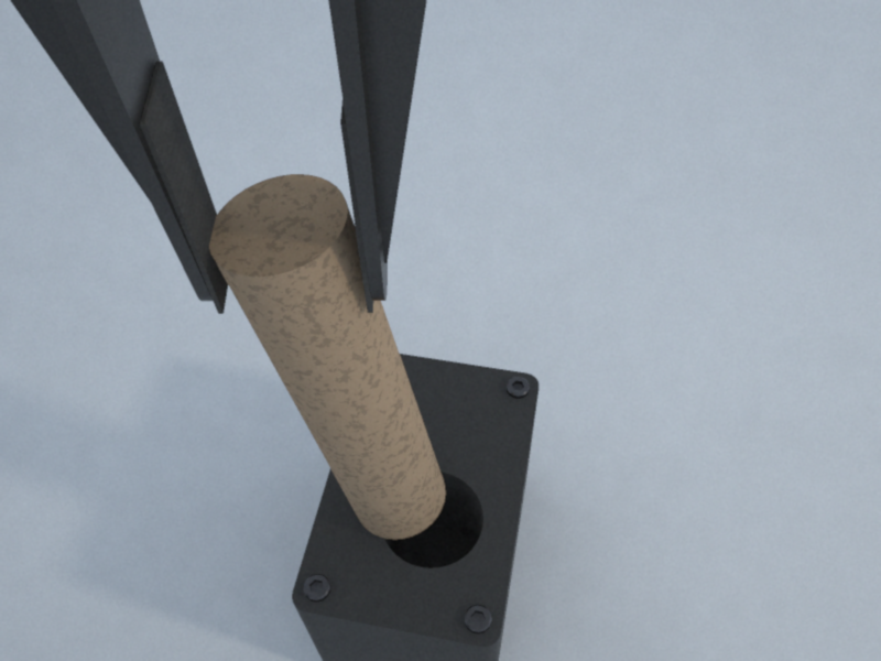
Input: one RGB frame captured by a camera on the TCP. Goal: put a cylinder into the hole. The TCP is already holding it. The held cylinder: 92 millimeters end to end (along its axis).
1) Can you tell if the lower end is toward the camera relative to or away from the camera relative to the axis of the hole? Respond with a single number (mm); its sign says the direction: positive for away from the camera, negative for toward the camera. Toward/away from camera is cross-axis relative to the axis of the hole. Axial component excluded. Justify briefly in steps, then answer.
Lower end at [399, 495], hole at [432, 518]
Gap along the axis ≈ 2.1 mm
Pushed straight in, it lands at [400, 499]
Its miss has a component of 22.4 px away from the camera
Scale that way ≈ 3.87 px/mm
Offset = 22.4 / 3.87 = 5.8 mm
Answer: 5.8
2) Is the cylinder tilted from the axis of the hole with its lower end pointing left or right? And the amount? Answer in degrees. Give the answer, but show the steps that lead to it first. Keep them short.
Lower end at [399, 495]
50 mm back along its center line: [346, 377]
If it were straight, that would be at [383, 383]
The difference has a component of 36.5 px left
At about 5.21 px/mm, that's 36.5 / 5.21 = 7.0 mm
Its top leans asin(7.0 / 50) = 8° that way, so its lower end points right
Answer: Right, 8 deg
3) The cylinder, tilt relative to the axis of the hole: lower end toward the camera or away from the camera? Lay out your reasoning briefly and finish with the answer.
Lower end at [399, 495]
50 mm back along its center line: [346, 377]
If it were straight, that would be at [383, 383]
The difference has a component of 12.2 px away from the camera
At about 4.35 px/mm, that's 12.2 / 4.35 = 2.8 mm
Its top leans asin(2.8 / 50) = 3° that way, so its lower end points toward the camera
Answer: Toward
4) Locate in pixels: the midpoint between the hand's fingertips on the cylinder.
[298, 285]
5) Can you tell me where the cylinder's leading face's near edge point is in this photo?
[403, 538]
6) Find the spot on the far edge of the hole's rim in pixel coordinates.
[426, 471]
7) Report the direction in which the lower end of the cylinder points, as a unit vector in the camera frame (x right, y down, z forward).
[0.16, 0.61, 0.77]
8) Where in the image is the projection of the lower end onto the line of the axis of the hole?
[431, 514]
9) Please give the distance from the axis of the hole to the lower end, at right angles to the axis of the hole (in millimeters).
9.2 mm
